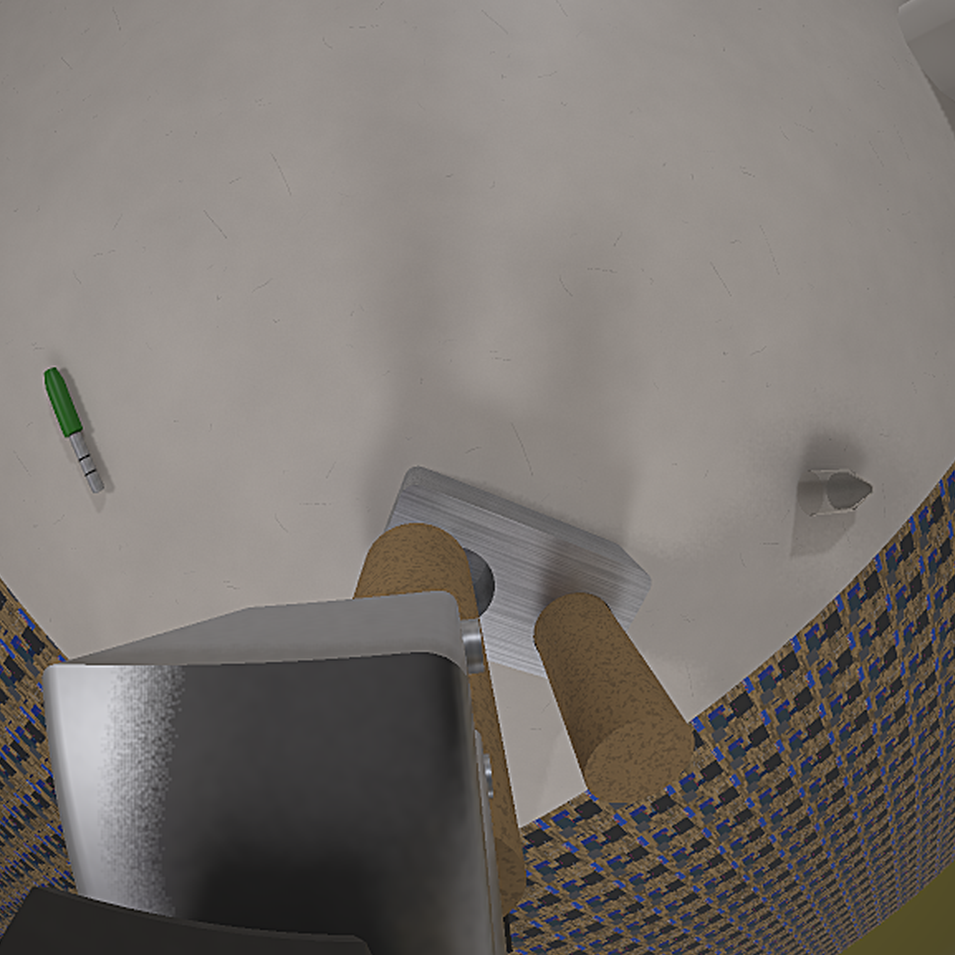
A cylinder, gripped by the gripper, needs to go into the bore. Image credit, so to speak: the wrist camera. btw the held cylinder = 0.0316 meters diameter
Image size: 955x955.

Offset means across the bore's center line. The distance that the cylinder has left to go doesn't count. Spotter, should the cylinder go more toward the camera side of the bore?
No

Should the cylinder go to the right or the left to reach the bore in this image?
The right

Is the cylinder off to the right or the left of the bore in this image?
The left
